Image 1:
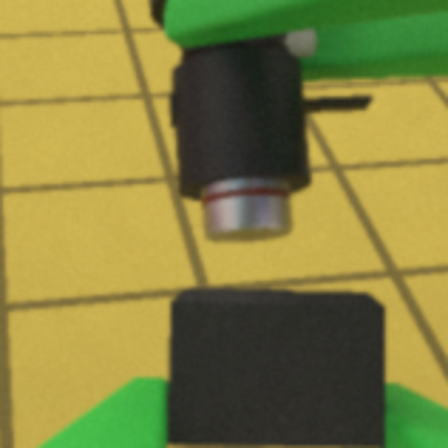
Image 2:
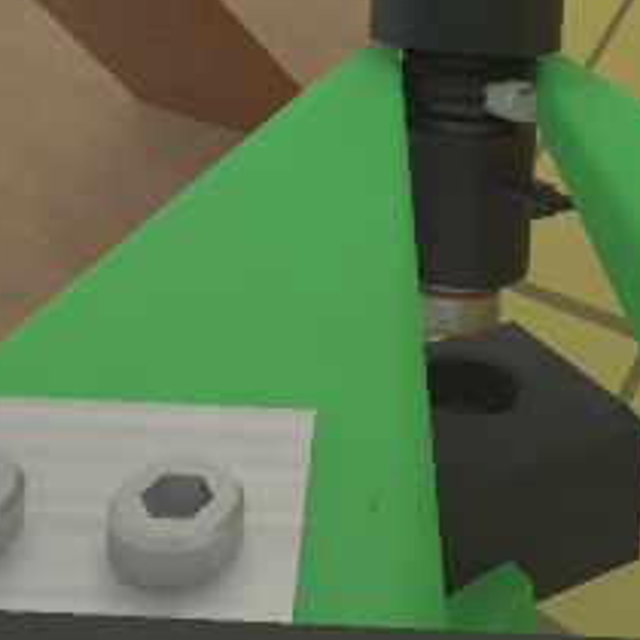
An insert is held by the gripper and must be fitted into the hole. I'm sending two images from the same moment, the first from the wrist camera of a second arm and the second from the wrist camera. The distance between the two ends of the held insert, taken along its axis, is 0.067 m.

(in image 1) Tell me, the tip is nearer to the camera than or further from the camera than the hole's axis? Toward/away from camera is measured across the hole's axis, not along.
nearer
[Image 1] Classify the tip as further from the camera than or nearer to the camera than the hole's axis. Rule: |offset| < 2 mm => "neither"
nearer
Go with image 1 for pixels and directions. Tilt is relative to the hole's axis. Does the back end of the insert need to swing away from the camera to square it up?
No
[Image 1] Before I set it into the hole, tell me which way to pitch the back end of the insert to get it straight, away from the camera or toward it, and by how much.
Toward the camera by 3°
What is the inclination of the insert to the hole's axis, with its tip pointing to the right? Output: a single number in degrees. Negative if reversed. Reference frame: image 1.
5
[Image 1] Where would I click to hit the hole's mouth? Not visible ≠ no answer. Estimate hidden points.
(256, 295)
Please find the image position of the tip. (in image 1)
(248, 235)
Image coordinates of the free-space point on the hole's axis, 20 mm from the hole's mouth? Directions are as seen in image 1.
(258, 155)
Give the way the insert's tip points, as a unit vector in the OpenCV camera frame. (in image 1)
[0.06, 0.98, -0.17]
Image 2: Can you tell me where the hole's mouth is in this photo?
(467, 381)
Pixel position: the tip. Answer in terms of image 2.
(448, 316)
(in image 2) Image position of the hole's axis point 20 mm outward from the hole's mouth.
(476, 225)
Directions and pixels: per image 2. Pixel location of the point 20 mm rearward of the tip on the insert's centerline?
(457, 153)
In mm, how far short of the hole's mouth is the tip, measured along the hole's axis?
8.2 mm
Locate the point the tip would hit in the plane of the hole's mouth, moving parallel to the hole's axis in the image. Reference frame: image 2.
(445, 380)
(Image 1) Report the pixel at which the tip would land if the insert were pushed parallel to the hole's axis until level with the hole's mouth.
(247, 294)
